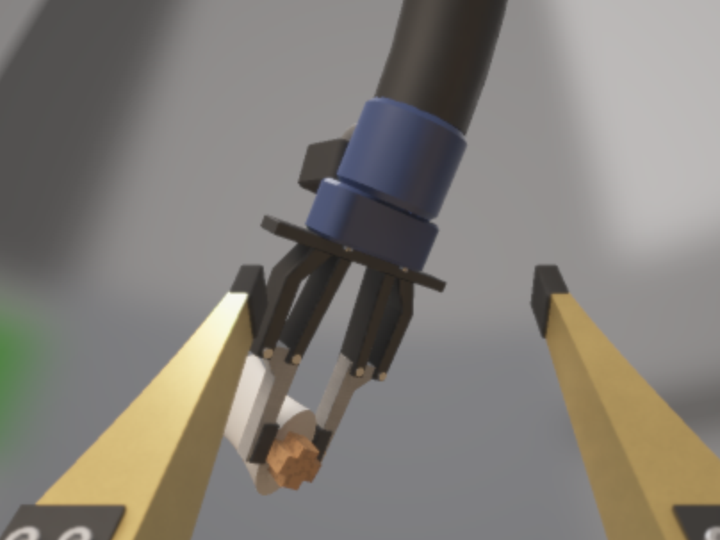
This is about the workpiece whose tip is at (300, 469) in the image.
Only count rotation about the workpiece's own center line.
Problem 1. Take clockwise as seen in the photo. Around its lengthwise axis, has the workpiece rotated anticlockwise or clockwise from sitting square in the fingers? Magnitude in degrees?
clockwise, 9 degrees
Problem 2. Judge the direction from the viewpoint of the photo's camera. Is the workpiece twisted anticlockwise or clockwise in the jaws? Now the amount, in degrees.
clockwise, 9 degrees
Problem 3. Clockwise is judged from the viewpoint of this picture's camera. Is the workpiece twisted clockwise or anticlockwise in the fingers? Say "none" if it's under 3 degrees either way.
clockwise
